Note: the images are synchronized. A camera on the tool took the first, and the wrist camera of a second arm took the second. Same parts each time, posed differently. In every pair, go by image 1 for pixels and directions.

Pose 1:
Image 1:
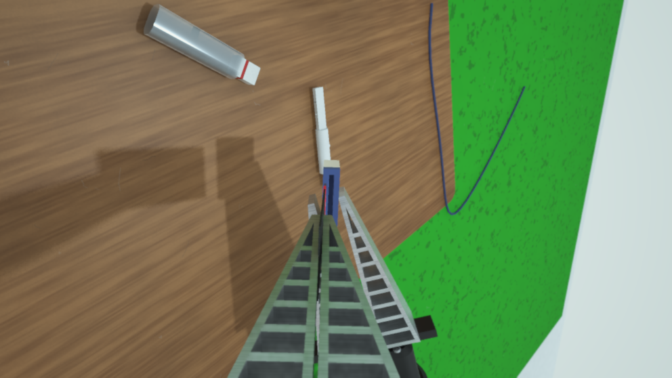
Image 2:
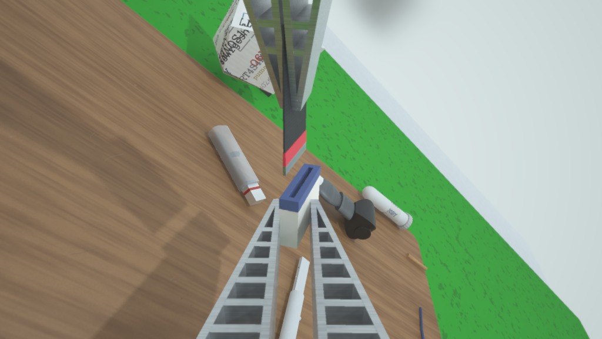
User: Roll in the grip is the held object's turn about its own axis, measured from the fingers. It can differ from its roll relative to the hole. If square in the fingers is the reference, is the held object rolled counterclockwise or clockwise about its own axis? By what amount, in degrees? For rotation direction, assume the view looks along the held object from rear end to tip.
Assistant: 0°

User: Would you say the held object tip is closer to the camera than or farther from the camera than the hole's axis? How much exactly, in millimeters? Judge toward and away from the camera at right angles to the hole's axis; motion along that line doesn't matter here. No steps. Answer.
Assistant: farther, 1.2 mm

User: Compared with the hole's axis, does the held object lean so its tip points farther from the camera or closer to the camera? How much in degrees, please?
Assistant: 0°

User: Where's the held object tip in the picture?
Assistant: (324, 212)

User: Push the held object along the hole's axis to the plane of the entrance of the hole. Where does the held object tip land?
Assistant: (324, 205)

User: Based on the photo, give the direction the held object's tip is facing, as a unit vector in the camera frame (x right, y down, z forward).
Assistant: [0.01, -0.28, 0.96]

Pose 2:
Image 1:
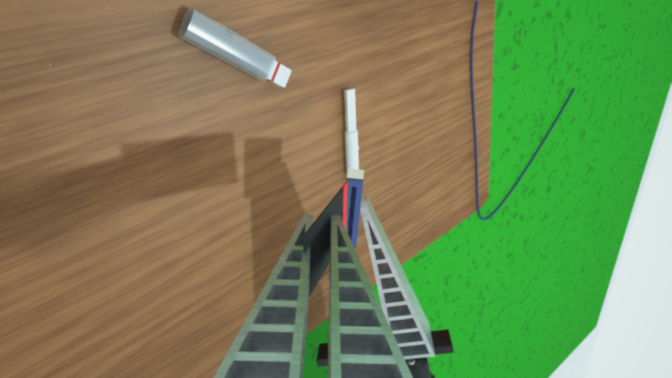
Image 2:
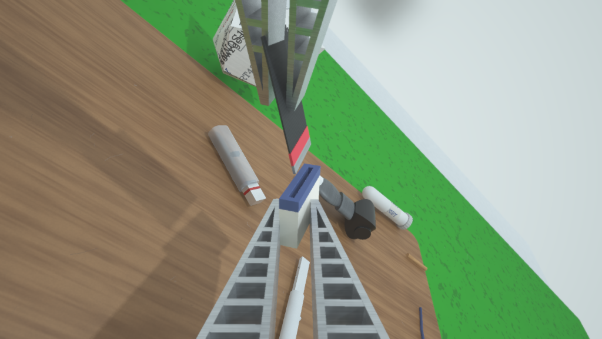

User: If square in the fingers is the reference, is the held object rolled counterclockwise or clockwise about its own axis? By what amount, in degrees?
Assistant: counterclockwise, 1°

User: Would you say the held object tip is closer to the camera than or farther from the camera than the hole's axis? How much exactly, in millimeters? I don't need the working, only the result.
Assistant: closer, 7.2 mm

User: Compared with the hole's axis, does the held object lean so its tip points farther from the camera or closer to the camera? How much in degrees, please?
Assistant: closer, 7°

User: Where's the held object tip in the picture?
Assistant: (347, 207)

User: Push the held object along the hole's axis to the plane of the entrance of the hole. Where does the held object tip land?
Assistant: (348, 201)

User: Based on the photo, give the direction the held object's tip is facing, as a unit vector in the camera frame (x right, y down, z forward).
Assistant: [0.31, -0.37, 0.88]

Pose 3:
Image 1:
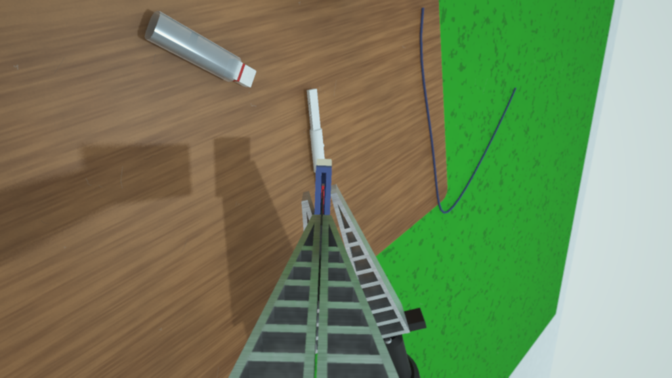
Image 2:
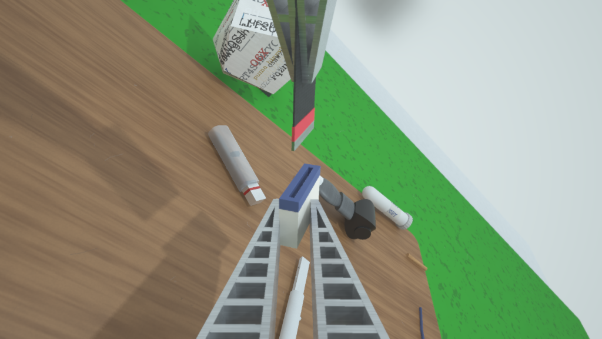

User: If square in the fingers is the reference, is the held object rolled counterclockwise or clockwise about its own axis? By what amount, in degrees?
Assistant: 0°

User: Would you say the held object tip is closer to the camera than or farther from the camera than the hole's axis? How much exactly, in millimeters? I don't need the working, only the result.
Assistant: 0.0 mm

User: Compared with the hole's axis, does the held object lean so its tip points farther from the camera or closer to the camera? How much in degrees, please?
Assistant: 0°

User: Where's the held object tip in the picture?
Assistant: (322, 212)

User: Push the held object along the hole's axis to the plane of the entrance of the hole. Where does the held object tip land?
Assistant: (322, 200)

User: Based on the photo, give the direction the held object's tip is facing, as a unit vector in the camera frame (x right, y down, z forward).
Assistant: [-0.02, -0.27, 0.96]

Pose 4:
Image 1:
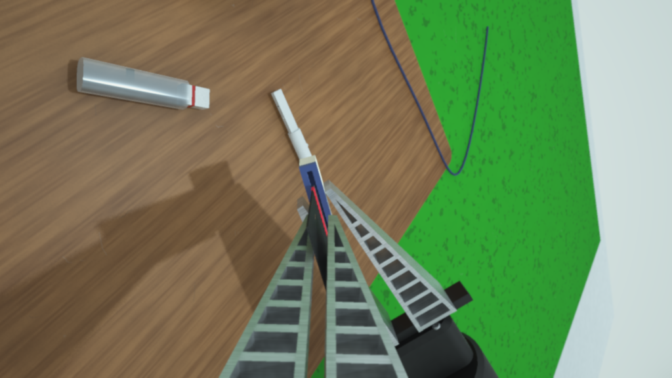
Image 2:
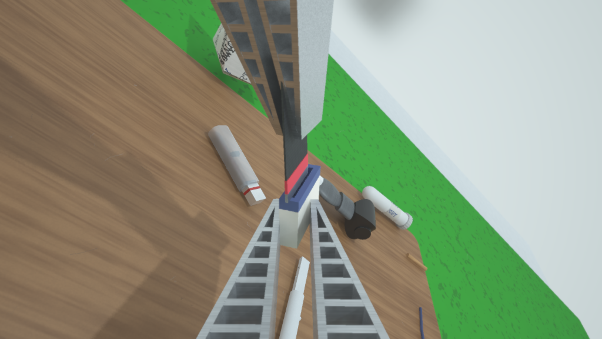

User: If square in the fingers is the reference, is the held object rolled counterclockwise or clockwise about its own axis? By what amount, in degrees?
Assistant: counterclockwise, 18°

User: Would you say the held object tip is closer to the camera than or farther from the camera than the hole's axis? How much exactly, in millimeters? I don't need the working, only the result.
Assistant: farther, 6.1 mm

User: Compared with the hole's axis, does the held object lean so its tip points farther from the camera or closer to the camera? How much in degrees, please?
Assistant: closer, 1°

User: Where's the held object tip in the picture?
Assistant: (321, 212)

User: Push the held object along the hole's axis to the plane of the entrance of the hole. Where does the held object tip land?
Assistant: (321, 212)

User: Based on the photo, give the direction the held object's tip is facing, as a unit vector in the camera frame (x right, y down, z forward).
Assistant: [-0.02, -0.27, 0.96]

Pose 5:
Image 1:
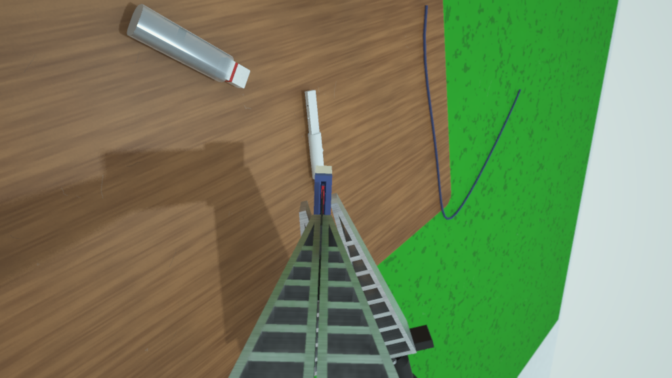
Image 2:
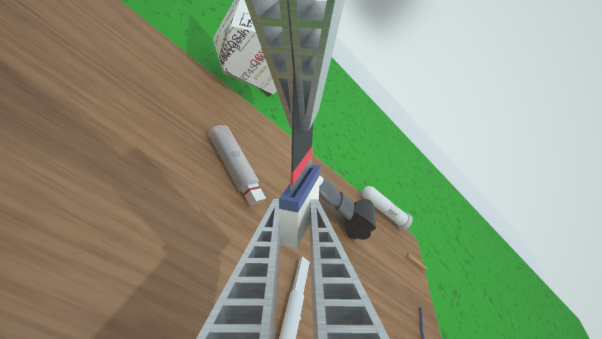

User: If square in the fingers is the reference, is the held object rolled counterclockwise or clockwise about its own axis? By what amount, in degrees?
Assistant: 0°

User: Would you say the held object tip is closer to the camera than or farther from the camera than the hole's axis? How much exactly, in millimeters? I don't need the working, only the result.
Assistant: 0.0 mm

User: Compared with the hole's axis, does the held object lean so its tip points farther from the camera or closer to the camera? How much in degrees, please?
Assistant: 0°

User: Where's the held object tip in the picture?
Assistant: (322, 212)

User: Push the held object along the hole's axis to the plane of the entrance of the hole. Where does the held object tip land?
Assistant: (322, 211)

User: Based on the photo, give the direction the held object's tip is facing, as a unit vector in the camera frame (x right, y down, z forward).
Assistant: [-0.02, -0.27, 0.96]
